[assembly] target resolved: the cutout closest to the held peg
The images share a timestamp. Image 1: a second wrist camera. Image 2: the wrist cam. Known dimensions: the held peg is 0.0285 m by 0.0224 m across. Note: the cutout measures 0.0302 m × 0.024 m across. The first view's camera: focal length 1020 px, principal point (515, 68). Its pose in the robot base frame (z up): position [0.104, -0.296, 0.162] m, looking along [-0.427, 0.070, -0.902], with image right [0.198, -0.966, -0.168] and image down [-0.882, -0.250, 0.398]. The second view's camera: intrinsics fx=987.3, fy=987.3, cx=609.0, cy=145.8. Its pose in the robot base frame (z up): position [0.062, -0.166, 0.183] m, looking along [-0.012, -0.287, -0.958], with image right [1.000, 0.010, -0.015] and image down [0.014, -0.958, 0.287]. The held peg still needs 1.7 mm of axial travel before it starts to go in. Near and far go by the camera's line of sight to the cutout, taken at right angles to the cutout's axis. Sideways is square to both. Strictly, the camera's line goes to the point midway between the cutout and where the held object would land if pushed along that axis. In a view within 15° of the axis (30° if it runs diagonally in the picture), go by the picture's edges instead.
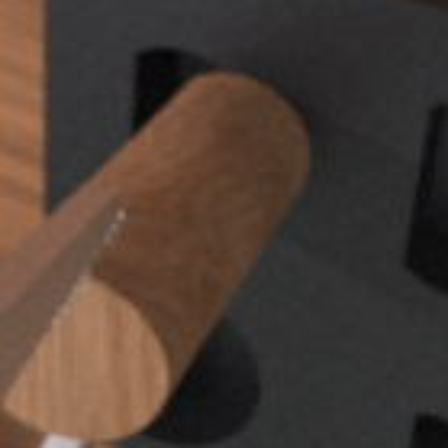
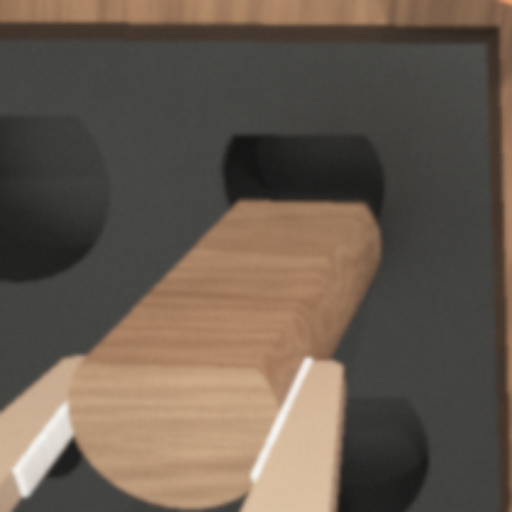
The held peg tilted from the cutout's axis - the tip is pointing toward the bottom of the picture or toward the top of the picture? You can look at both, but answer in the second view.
up

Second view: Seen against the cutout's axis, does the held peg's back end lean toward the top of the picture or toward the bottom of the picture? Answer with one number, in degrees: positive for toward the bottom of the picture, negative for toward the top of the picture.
2

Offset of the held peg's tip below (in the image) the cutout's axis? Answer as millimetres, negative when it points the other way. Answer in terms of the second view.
11.3
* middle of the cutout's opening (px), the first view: (179, 125)
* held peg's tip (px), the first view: (233, 145)
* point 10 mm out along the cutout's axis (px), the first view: (152, 151)
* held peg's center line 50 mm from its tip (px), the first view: (92, 318)
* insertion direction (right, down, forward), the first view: [0.17, -0.40, 0.90]
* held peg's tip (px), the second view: (305, 242)
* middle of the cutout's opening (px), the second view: (302, 183)
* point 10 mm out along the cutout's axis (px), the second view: (285, 201)
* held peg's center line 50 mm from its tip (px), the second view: (198, 388)
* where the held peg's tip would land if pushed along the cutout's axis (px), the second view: (308, 239)
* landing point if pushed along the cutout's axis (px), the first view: (237, 141)
